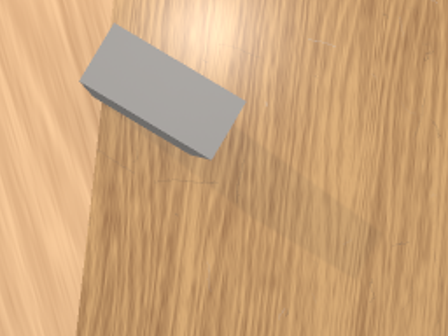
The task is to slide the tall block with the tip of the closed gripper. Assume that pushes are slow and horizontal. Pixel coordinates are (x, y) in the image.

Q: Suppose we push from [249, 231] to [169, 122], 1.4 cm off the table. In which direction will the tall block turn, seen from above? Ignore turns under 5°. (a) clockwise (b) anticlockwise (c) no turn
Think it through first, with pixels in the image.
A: In the image, it goes mostly up.
The center of mass is at [157, 98]. Projected to the push's height, it's at [155, 102].
The push's line passes through the center of mass.
Pushing up, through the center of mass, slides it with almost no turn.
Answer: c
